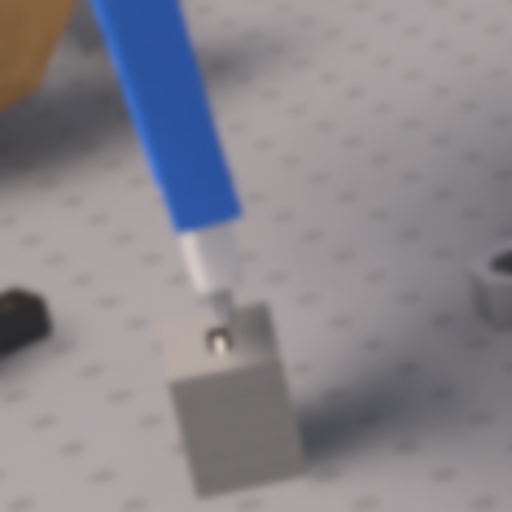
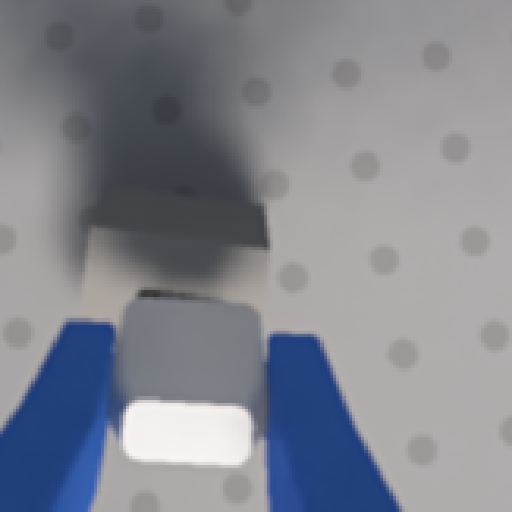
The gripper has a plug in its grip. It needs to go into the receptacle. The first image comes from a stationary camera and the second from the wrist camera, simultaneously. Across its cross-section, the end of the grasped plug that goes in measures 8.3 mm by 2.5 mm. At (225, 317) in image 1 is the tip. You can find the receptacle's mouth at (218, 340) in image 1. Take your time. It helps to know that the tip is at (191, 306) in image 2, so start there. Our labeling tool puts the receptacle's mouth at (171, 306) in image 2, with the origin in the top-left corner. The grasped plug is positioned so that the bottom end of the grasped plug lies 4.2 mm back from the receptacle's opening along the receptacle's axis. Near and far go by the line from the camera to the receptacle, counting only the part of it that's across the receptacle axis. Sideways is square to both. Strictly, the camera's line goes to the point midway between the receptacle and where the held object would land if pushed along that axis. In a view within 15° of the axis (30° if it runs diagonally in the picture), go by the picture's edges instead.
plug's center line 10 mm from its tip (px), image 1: (210, 253)
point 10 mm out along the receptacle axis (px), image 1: (203, 276)
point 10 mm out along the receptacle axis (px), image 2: (168, 338)
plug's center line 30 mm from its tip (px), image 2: (187, 420)
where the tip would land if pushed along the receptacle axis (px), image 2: (192, 294)
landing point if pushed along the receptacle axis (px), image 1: (232, 343)
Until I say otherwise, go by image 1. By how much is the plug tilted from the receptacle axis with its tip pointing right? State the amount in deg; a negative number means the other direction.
-0.3
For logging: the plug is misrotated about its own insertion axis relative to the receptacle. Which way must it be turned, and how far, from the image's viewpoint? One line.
clockwise 3.9 degrees
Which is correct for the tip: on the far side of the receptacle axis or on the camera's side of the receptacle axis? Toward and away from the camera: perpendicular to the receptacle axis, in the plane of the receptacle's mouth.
camera's side
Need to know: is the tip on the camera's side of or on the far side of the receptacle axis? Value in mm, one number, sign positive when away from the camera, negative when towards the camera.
-2.2
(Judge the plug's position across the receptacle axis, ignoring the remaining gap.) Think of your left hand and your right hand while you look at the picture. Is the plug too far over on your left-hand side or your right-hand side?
It's too far over on the right-hand side.
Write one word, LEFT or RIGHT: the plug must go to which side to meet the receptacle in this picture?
LEFT
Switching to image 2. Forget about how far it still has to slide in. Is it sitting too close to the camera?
Yes
